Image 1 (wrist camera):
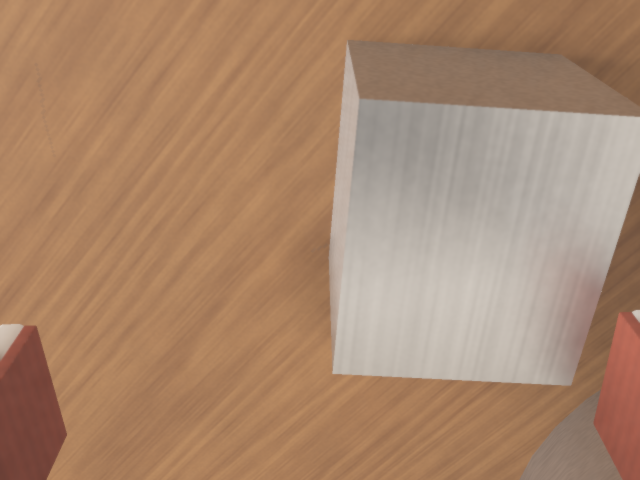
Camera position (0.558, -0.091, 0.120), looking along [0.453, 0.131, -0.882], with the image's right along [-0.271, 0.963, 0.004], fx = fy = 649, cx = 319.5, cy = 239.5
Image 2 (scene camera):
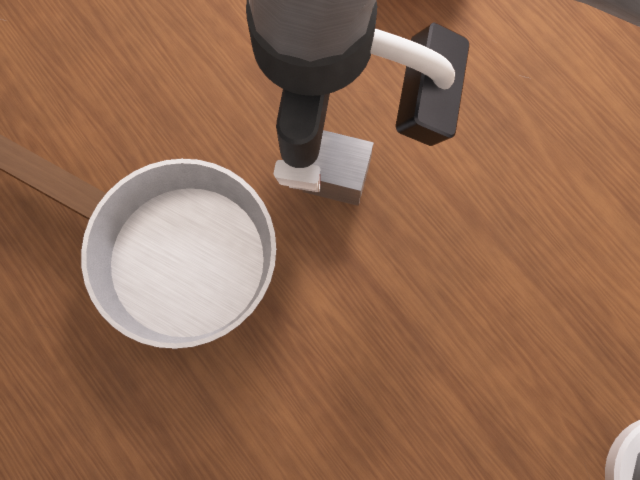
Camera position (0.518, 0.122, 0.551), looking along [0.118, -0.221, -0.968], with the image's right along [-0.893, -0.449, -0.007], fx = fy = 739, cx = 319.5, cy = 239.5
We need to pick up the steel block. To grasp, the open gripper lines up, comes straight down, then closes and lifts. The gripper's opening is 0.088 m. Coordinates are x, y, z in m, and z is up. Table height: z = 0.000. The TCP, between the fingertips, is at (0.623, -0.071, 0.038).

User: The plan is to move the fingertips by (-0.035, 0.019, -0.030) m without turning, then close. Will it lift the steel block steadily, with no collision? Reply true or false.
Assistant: true
